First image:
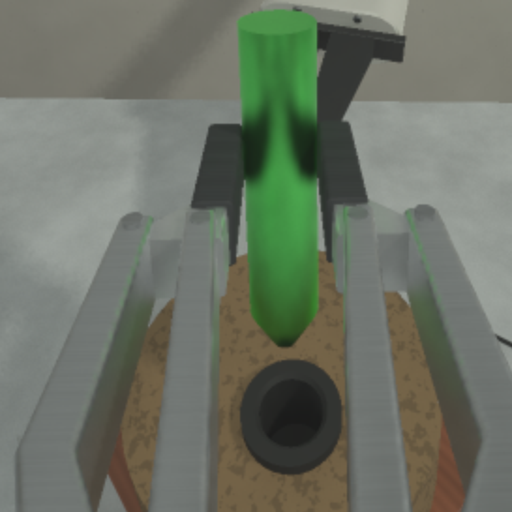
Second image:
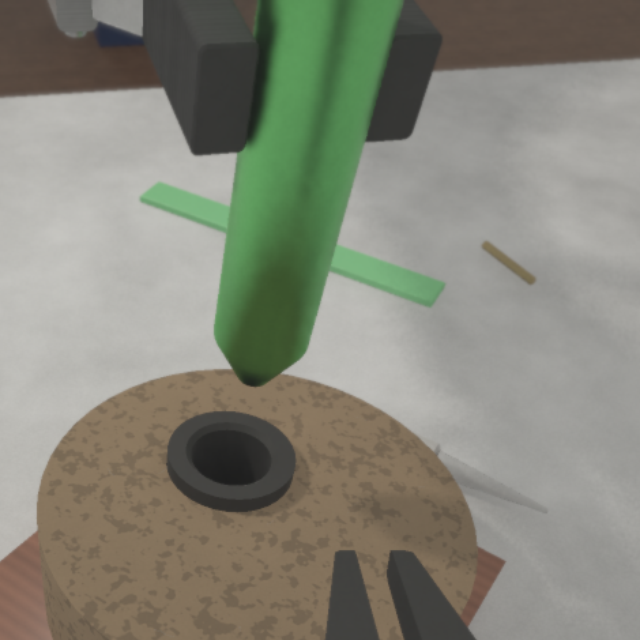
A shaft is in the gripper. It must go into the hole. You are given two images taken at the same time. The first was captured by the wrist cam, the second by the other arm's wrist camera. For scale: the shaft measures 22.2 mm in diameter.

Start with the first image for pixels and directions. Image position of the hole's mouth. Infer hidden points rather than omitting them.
(290, 408)
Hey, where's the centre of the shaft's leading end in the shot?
(284, 337)
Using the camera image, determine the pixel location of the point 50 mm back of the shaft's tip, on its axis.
(281, 209)
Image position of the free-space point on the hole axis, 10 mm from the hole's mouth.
(289, 391)
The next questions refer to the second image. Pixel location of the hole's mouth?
(232, 452)
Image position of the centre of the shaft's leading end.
(253, 374)
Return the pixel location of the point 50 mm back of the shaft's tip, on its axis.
(290, 193)
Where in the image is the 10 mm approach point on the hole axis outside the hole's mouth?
(236, 425)
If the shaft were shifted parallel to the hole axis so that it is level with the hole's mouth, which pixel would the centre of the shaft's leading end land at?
(238, 465)
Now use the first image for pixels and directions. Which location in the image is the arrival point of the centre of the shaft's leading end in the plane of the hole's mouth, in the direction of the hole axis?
(290, 393)
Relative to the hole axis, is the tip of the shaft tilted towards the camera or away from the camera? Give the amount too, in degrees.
towards, 9°
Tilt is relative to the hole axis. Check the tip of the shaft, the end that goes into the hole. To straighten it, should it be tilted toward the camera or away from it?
Away from it
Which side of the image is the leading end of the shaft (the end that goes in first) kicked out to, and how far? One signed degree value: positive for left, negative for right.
3°
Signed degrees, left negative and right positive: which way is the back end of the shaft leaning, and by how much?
+3°
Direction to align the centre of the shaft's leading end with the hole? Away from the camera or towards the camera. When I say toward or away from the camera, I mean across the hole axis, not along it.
towards
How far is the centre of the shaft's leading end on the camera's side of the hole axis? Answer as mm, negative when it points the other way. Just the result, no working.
-5.1
